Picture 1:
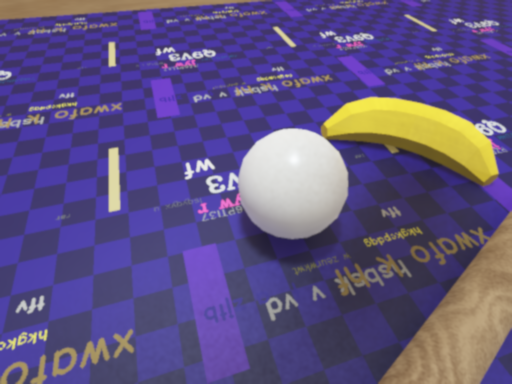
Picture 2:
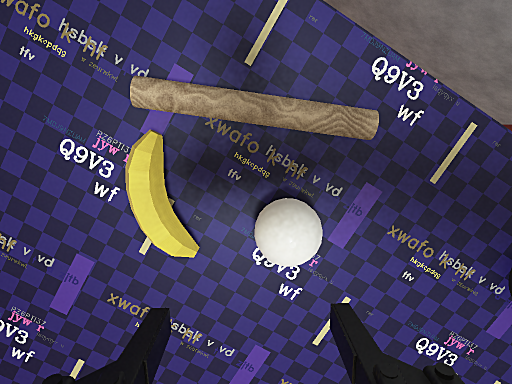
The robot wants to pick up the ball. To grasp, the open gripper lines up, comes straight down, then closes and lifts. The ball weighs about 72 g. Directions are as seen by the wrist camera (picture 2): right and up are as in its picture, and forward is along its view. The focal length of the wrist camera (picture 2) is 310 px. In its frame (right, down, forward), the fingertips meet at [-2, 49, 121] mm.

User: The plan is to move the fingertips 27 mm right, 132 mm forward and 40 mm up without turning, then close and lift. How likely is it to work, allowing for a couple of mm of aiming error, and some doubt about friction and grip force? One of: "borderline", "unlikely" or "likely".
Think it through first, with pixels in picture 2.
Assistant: Open fingertips: [248, 203] and [324, 202]
Their height above the table: 53 mm
Way in: clear.
Between the pads: nothing. They close 7 mm to the side of it.
Answer: unlikely

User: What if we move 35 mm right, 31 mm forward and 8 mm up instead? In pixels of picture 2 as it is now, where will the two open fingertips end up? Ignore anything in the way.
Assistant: [260, 277] and [386, 274]
